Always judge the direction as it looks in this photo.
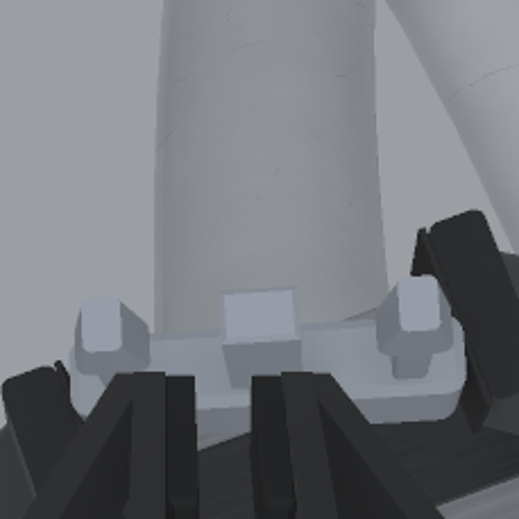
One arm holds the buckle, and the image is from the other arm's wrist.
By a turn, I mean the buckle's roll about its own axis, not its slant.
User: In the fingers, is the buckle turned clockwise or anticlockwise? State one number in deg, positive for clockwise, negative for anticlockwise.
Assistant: 17
